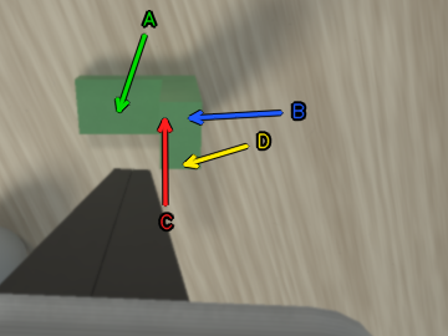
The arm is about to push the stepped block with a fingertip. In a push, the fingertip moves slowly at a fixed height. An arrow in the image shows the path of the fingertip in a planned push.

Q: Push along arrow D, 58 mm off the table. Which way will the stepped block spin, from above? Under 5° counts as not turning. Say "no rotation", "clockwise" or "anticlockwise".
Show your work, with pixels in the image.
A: The push goes from (246, 146) to (185, 164).
In the image, it goes mostly left.
The center of mass is at (158, 112). Projected to the push's height, it's at (155, 133).
The push's line passes below the center of mass.
Pushing left, below the center of mass, turns it clockwise.
Answer: clockwise
